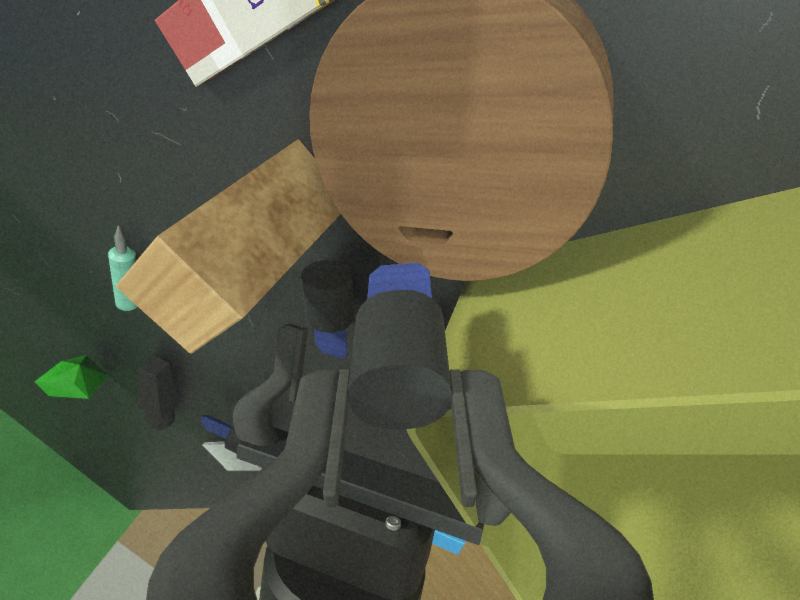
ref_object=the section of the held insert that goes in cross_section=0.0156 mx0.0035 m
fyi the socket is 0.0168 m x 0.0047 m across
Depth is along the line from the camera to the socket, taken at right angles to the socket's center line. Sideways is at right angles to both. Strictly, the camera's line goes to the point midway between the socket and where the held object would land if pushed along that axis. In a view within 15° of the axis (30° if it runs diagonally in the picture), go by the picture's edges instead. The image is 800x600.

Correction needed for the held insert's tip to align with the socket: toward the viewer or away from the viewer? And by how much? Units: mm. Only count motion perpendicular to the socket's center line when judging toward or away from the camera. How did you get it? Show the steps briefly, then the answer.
Tip at (399, 267), socket at (425, 235)
Gap along the axis ≈ 17.9 mm
Pushed straight in, it lands at (420, 234)
Its miss has a component of 1.9 px away from the viewer
Scale that way ≈ 2.81 px/mm
Offset = 1.9 / 2.81 = 0.7 mm
=> 0.7 mm toward

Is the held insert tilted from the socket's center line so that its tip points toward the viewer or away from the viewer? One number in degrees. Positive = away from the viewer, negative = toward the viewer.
+10

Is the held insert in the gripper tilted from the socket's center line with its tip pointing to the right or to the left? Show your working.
Tip at (399, 267)
30 mm back along its center line: (399, 345)
If it were straight, that would be at (353, 341)
The difference has a component of 40.9 px to the right
At about 4.57 px/mm, that's 40.9 / 4.57 = 8.9 mm
Its rear end leans asin(8.9 / 30) = 17° that way, so its tip points to the left
=> Left

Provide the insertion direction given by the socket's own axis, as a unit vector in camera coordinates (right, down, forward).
[0.34, -0.59, 0.73]

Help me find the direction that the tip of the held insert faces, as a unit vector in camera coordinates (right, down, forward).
[0.00, -0.62, 0.79]

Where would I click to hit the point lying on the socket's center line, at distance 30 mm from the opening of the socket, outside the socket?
(389, 295)
